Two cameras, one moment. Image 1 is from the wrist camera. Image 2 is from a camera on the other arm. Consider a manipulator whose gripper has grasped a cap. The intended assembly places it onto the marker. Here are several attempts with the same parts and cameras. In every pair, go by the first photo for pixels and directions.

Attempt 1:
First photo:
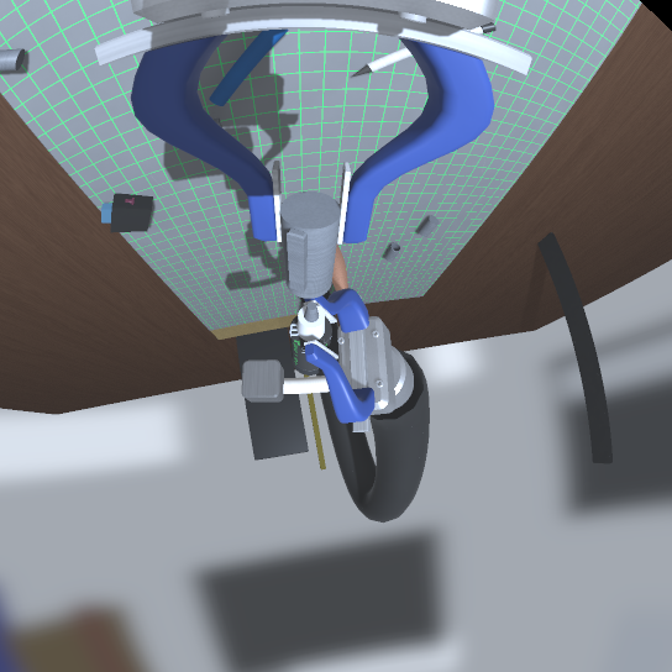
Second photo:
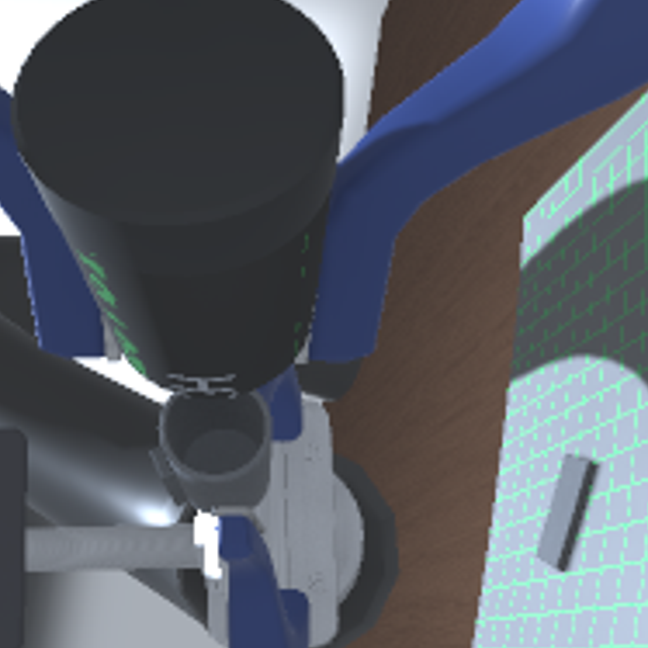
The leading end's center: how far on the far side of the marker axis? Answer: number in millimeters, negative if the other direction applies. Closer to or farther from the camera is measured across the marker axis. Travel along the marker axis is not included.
-2.1

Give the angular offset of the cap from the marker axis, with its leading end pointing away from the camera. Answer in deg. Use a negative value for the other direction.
0
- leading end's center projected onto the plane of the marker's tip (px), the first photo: x=308, y=309
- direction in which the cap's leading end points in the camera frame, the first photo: [0.01, 0.31, 0.95]

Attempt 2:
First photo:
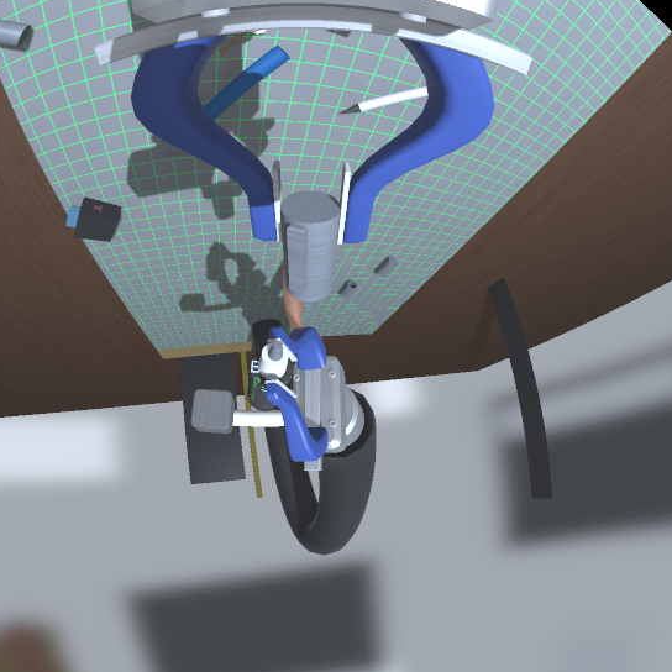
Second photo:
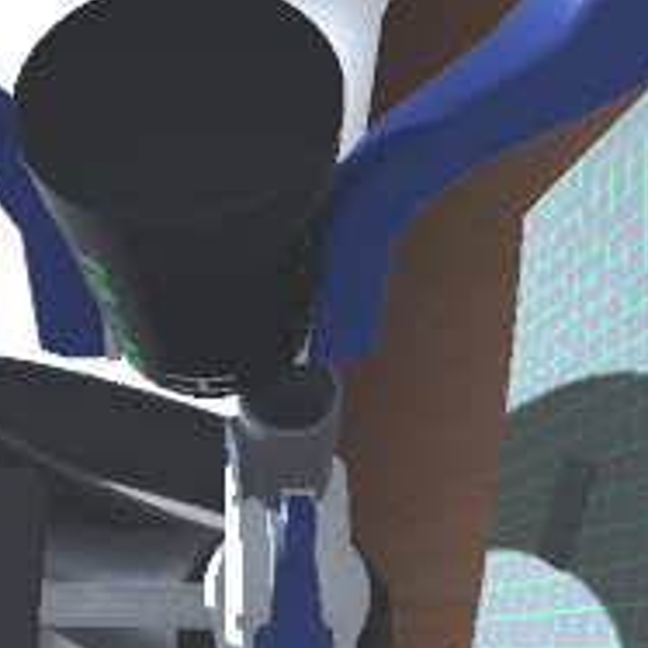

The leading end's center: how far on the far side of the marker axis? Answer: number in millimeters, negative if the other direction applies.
11.1
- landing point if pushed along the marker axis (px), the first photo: x=294, y=327
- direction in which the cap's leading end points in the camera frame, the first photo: [0.01, 0.40, 0.92]
